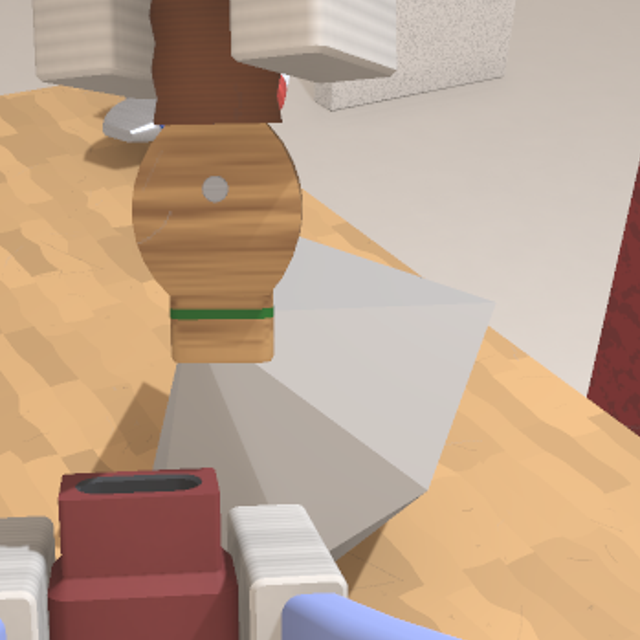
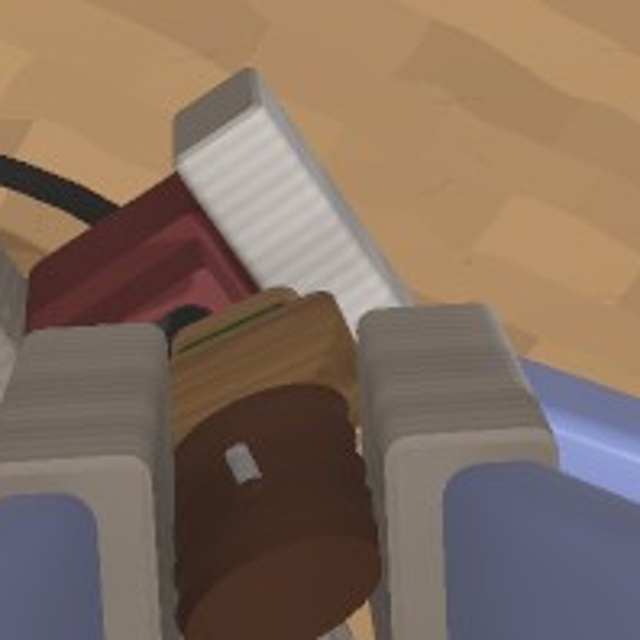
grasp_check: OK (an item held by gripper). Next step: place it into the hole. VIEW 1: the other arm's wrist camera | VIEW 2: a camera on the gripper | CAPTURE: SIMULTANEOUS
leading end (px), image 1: [222, 360]
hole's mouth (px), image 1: [139, 483]
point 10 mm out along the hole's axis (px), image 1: [134, 382]
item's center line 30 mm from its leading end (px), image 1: [215, 37]
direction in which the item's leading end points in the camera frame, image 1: [0.02, 0.98, 0.21]
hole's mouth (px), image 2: [153, 362]
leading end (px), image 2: [237, 325]
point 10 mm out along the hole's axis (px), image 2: [158, 412]
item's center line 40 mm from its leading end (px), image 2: [278, 564]
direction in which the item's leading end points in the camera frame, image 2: [-0.16, -0.21, 0.96]
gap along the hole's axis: 11.2 mm
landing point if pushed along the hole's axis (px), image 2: [226, 274]
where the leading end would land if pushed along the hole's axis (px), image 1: [225, 471]

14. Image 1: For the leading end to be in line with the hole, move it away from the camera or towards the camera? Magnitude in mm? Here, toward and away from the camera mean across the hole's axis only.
towards, 2.9 mm

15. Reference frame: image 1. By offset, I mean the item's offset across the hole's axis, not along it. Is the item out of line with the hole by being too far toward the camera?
No

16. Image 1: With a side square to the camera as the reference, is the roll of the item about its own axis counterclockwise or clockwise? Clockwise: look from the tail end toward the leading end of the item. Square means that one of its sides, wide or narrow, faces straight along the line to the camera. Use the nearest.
clockwise

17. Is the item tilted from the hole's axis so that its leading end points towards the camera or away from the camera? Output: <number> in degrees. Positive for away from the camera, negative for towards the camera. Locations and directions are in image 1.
-2

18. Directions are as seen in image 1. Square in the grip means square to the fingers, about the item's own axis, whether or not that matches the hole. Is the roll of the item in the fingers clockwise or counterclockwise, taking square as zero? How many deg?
counterclockwise, 22 deg

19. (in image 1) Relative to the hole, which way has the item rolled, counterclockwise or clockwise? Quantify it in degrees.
clockwise, 9 deg

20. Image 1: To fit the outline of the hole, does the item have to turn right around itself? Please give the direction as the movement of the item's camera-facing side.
yes

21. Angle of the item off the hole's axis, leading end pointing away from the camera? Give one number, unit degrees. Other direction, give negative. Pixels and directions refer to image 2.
2

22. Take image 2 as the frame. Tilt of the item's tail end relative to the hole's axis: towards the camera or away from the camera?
towards

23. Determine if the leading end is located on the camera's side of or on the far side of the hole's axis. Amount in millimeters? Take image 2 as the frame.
camera's side, 6.1 mm

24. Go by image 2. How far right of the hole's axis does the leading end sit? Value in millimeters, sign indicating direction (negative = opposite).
6.5
